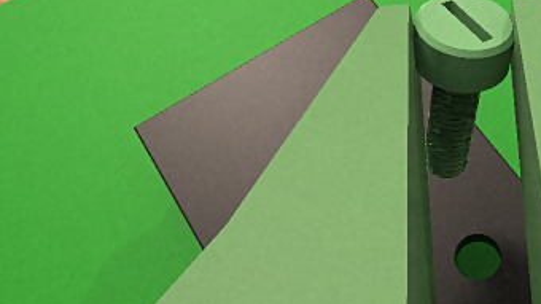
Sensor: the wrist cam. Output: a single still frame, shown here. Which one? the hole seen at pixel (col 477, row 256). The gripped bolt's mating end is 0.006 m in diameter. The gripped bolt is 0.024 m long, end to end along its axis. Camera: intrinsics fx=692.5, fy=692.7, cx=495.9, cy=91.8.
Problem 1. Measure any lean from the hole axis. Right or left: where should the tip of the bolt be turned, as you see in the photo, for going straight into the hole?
right

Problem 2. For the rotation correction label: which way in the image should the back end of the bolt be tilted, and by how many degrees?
Left, 11°

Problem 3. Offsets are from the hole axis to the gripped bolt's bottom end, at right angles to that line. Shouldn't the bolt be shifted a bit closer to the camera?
Yes

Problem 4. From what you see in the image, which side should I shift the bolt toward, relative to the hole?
The right

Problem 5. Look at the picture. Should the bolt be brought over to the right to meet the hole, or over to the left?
right

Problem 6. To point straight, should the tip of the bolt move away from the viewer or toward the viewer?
away

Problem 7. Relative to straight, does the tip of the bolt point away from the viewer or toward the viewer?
toward
